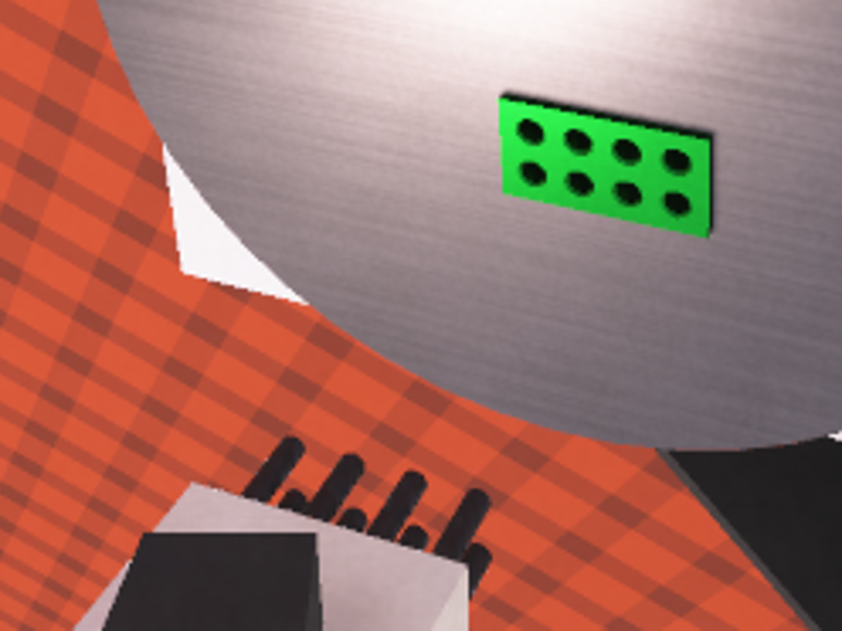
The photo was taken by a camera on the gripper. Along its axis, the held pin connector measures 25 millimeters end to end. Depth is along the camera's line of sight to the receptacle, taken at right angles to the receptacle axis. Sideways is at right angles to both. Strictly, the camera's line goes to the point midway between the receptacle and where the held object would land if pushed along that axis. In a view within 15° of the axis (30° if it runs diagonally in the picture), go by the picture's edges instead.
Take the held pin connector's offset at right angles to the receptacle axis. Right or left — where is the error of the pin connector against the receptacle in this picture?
Left

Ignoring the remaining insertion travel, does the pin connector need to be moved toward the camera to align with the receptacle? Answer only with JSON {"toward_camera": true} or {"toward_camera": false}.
{"toward_camera": false}

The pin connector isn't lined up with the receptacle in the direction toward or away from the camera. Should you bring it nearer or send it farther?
Farther

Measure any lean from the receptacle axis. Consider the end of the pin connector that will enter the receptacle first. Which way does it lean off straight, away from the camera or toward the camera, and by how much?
Away from the camera, 5°
